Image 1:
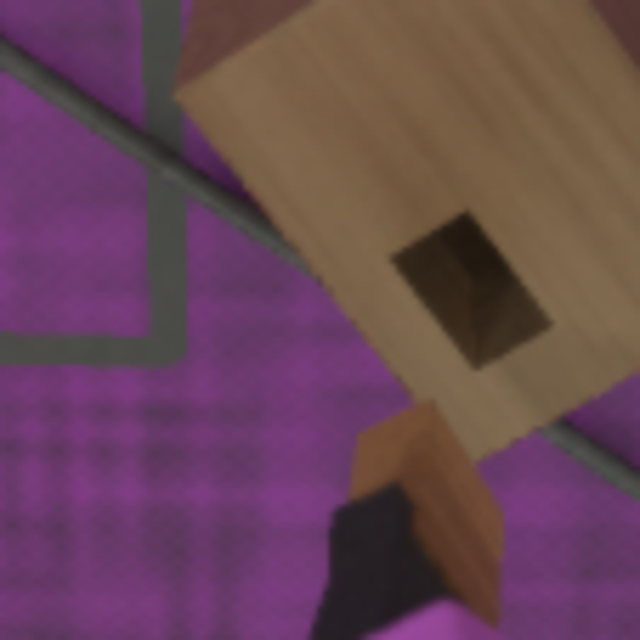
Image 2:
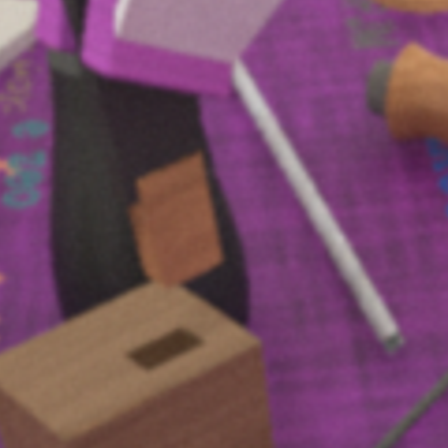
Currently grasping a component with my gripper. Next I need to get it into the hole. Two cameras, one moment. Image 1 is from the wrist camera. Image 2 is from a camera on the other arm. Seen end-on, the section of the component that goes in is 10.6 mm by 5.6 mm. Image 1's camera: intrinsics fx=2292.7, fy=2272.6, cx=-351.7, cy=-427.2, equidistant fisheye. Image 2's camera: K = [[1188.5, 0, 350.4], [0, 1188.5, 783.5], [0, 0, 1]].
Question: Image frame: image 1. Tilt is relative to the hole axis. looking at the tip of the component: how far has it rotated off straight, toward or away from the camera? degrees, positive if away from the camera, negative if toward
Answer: +3°
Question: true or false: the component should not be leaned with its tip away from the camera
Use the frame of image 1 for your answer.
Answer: true
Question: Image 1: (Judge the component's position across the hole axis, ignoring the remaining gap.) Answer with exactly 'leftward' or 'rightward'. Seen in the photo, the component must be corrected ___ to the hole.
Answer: rightward
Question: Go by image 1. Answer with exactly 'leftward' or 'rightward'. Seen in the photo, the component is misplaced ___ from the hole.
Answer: leftward
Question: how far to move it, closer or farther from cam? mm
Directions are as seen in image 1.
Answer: closer, 5.4 mm
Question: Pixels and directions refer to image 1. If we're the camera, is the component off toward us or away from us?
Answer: away from us
